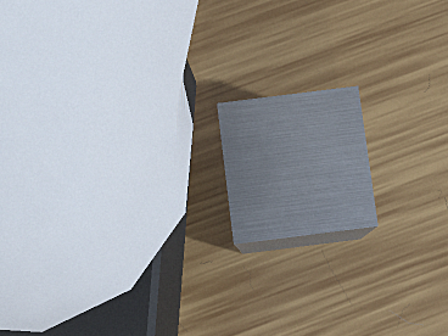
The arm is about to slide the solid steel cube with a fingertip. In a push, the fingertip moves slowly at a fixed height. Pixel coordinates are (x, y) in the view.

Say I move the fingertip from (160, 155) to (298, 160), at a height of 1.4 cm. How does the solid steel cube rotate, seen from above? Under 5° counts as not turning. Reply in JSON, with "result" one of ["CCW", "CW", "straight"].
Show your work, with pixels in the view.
In the view, it goes mostly right.
The center of mass is at (295, 177). Projected to the push's height, it's at (294, 183).
The push's line passes above the center of mass.
Pushing right, above the center of mass, turns it clockwise.
Answer: {"result": "CW"}
